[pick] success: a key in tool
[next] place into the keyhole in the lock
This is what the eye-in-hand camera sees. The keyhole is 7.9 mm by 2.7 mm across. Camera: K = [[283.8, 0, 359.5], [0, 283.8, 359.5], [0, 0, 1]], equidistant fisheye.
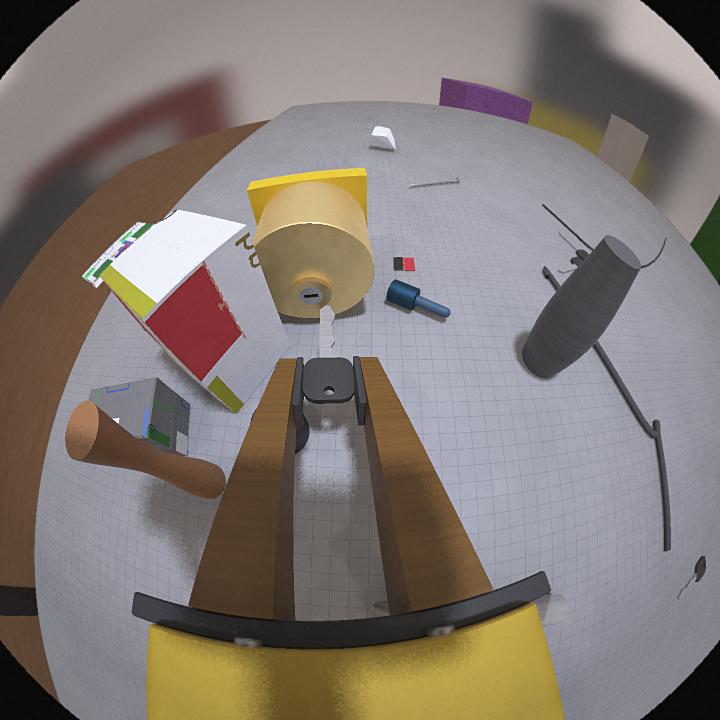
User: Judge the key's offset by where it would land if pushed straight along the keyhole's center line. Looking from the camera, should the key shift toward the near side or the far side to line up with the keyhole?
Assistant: Far side
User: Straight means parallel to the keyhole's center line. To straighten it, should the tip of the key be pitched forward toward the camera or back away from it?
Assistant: The tip should be pitched forward toward the camera.
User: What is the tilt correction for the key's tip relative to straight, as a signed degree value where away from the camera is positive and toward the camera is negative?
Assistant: -6.5°
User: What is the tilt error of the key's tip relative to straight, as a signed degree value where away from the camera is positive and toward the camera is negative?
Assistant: +6.5°
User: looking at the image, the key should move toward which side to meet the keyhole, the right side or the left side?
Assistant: the left side
